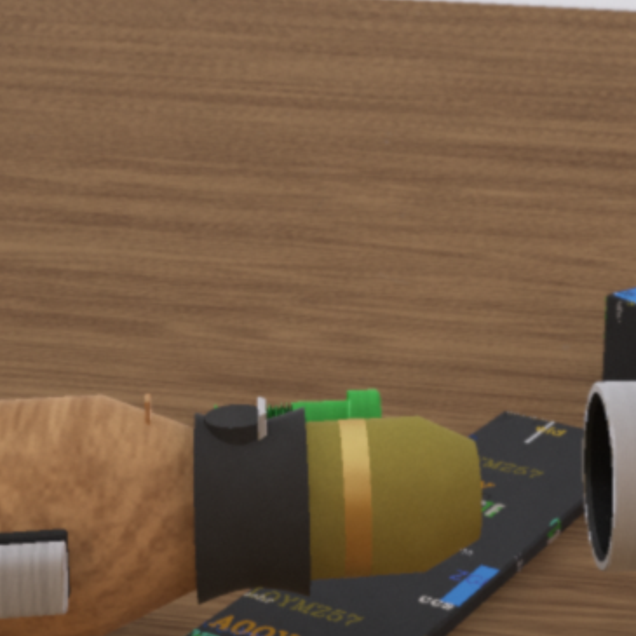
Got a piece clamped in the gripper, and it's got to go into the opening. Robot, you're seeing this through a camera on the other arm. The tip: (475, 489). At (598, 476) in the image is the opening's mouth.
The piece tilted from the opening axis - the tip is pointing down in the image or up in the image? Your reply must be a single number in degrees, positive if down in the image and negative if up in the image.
-2
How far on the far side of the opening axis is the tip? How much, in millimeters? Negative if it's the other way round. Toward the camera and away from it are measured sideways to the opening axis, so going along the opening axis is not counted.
+6
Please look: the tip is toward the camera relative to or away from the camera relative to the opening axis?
away
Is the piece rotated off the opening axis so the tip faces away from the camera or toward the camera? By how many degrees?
away, 1 degree
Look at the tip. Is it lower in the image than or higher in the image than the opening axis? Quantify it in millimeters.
lower, 2 mm
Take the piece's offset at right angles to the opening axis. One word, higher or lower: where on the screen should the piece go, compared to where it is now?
higher
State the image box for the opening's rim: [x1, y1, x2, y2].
[584, 397, 612, 555]
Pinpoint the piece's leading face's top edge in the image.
(472, 440)
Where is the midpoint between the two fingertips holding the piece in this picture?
(79, 506)
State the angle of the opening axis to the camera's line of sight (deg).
80 degrees
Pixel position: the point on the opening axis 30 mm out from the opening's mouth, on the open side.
(415, 481)
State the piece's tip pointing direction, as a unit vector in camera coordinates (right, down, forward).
[0.99, -0.02, 0.17]
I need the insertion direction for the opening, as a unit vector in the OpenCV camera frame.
[0.99, 0.01, 0.15]
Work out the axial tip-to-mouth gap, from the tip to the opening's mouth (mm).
20 mm
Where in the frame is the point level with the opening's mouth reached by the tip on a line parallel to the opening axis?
(592, 486)
